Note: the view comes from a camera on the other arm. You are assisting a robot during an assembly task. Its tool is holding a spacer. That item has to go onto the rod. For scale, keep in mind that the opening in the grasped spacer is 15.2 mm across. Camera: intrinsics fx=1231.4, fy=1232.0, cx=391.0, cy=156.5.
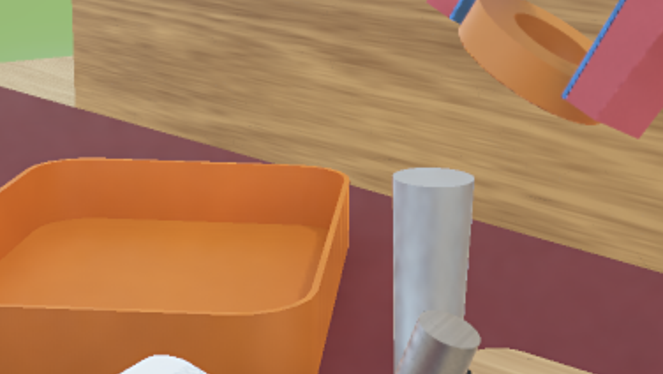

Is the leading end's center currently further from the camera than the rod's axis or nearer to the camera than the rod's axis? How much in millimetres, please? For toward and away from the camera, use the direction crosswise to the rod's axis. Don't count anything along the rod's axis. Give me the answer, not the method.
nearer, 1 mm

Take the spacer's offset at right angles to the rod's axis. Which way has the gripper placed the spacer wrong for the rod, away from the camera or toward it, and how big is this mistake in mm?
Toward the camera, 1 mm.

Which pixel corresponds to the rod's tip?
(449, 329)

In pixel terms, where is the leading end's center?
(531, 73)

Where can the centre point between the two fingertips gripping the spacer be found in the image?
(526, 67)

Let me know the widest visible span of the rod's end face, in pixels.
66 px

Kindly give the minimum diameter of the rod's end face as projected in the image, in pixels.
30 px

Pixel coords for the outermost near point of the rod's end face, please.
(444, 343)

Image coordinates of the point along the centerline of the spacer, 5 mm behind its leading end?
(547, 49)

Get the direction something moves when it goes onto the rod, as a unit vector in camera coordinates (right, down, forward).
[-0.34, 0.87, 0.35]

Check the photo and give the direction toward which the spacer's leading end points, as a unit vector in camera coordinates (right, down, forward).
[-0.49, 0.78, 0.39]

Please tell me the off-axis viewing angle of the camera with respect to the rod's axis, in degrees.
63°

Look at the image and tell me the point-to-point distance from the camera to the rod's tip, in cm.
22.5 cm

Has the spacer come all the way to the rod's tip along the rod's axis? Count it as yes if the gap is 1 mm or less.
no

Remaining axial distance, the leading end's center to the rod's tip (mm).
50 mm

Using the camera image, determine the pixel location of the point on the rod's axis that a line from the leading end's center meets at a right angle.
(556, 82)

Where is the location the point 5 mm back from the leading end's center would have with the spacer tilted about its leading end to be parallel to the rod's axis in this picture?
(543, 46)
